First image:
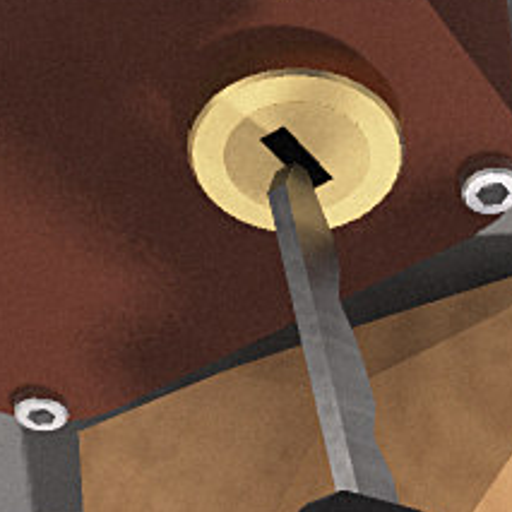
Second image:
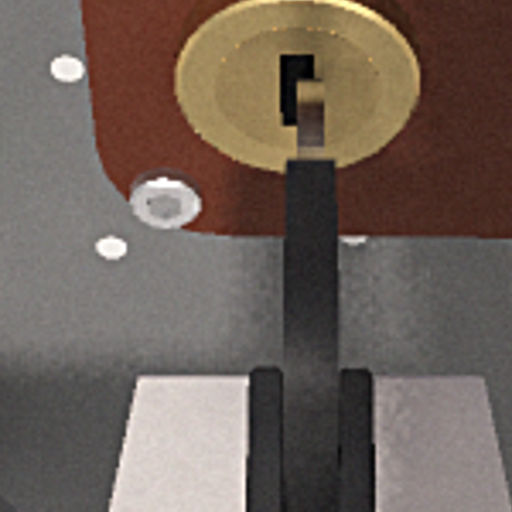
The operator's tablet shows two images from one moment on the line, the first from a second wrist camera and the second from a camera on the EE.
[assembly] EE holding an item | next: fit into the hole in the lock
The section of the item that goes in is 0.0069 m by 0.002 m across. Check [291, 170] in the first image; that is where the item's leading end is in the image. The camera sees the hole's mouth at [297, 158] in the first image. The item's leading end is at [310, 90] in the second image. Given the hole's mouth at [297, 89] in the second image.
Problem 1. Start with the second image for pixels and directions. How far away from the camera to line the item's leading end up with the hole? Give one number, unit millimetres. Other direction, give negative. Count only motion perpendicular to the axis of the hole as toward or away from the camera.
0.4

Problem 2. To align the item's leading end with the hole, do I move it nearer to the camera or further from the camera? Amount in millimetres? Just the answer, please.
Further, 0.4 mm

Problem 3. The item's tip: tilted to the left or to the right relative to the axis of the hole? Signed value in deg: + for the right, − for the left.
0

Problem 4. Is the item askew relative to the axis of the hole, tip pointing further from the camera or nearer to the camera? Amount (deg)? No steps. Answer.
Further, 19°

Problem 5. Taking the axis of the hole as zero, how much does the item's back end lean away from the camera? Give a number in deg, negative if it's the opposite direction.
-19
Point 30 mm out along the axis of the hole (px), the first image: [307, 436]
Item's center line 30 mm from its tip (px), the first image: [366, 487]
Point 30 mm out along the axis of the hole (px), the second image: [292, 392]
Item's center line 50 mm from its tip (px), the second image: [310, 452]
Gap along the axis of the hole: 0.5 mm
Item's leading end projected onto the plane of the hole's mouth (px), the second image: [310, 86]
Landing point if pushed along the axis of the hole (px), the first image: [290, 166]
